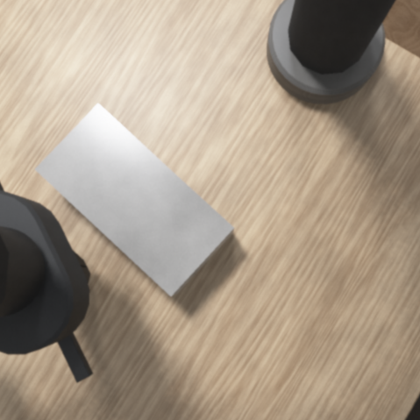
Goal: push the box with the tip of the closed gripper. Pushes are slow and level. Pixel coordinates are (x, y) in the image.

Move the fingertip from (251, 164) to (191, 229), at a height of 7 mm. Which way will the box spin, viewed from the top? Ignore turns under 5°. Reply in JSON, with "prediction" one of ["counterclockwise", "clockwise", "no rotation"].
{"prediction": "clockwise"}
